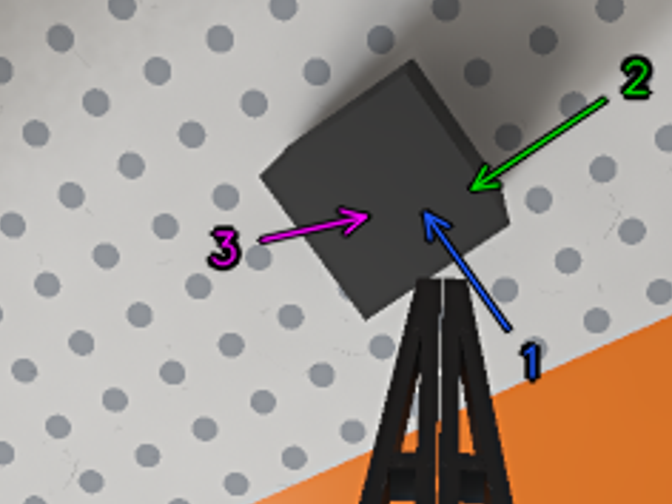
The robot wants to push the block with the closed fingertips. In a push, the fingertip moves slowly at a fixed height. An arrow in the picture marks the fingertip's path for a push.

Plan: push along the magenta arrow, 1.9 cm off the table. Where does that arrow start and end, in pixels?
From (262, 240) to (365, 216)

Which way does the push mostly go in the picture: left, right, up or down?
right

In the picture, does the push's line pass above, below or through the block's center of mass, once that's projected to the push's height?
Below it

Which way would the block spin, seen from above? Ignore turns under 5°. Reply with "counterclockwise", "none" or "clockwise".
counterclockwise
